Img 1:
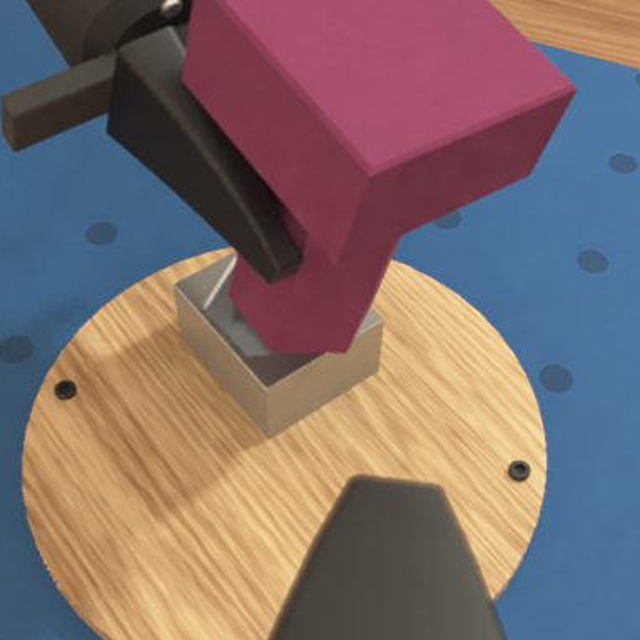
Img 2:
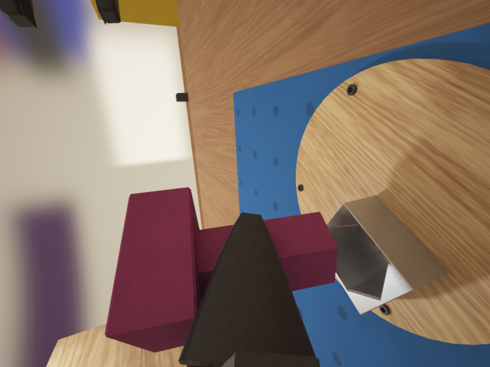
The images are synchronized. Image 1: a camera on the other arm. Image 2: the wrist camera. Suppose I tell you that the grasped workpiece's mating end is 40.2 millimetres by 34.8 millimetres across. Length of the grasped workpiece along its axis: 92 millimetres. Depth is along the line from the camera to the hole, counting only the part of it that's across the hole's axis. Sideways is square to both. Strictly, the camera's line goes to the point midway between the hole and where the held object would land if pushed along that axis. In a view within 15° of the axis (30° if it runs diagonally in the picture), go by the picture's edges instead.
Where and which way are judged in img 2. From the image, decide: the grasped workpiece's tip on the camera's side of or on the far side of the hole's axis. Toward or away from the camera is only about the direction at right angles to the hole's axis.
Far side
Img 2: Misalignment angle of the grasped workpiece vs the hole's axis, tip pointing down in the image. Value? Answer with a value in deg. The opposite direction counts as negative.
7.3
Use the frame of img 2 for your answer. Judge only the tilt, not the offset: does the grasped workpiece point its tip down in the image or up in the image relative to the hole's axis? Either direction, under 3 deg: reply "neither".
Down
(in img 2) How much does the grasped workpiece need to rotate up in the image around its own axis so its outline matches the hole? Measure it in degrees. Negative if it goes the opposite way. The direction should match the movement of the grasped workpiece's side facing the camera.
0.0
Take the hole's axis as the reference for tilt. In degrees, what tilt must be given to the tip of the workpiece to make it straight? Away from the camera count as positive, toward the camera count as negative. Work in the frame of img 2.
+9.5°
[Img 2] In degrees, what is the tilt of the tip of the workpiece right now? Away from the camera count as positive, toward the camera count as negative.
-9.5°
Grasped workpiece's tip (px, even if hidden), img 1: x=301, y=299
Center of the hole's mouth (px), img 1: x=277, y=301
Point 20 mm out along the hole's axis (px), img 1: x=276, y=254
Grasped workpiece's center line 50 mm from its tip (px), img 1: x=344, y=174
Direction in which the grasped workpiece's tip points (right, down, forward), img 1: [-0.25, 0.57, 0.78]
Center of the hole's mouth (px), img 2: x=351, y=259
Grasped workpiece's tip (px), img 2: x=318, y=244
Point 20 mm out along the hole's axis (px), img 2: x=322, y=270
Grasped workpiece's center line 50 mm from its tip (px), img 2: x=228, y=260
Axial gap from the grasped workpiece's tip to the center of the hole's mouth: 14 mm
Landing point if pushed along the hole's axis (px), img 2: x=338, y=238
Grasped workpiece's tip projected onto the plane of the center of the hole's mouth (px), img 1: x=301, y=331
